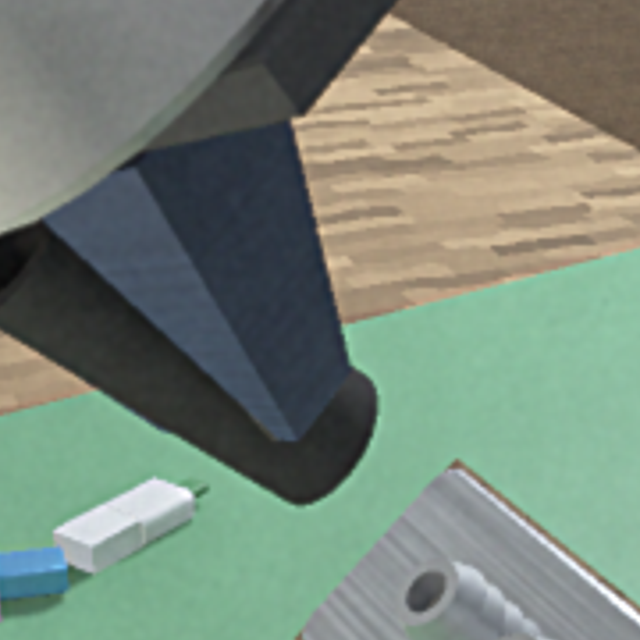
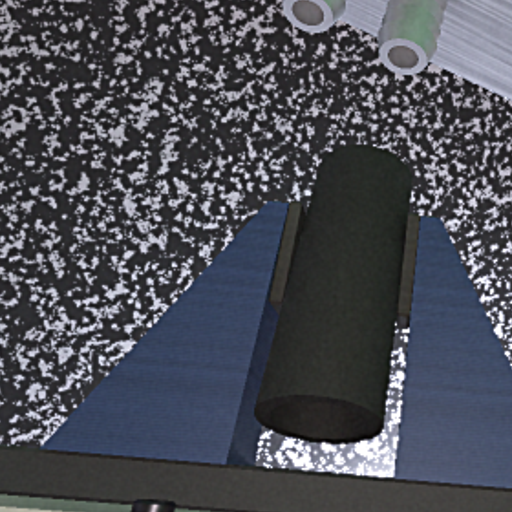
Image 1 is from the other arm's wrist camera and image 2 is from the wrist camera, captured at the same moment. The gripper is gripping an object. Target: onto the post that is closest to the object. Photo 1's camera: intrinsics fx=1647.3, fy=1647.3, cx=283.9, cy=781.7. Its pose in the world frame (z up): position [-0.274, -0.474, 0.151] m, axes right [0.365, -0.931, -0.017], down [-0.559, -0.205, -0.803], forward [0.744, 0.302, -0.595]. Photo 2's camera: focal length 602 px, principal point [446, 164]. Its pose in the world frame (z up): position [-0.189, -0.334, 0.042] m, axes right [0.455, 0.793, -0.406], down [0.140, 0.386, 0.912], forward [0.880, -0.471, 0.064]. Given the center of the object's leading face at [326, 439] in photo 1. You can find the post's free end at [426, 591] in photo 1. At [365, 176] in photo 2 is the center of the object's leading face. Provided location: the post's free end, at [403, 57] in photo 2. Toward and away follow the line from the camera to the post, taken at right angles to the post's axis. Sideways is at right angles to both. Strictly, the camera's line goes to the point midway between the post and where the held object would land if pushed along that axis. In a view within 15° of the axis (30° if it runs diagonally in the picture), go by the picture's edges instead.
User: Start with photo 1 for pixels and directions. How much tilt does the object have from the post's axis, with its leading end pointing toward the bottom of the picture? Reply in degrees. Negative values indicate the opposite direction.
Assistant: -8

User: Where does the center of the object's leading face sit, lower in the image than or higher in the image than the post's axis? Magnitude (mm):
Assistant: Higher, 6 mm

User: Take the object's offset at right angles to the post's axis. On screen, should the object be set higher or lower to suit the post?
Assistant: lower

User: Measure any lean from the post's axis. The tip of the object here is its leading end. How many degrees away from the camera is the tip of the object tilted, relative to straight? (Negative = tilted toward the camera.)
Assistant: -2°

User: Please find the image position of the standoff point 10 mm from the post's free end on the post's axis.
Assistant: [385, 555]

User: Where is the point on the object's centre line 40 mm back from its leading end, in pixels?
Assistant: [81, 281]

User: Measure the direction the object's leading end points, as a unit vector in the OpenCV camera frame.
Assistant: [0.73, 0.33, 0.60]

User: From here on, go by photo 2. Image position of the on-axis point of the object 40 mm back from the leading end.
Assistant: [330, 361]

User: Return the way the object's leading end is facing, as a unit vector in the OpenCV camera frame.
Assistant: [0.05, -0.73, 0.69]

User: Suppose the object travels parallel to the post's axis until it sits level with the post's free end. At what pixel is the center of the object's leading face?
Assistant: [394, 74]

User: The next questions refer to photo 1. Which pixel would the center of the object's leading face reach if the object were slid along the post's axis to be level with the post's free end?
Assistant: [454, 557]
